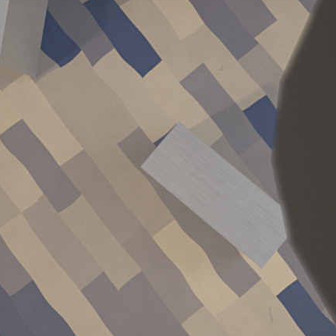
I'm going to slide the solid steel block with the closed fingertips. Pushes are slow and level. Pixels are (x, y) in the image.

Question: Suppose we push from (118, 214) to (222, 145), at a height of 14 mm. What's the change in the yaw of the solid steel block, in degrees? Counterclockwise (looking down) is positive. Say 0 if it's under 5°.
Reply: -51
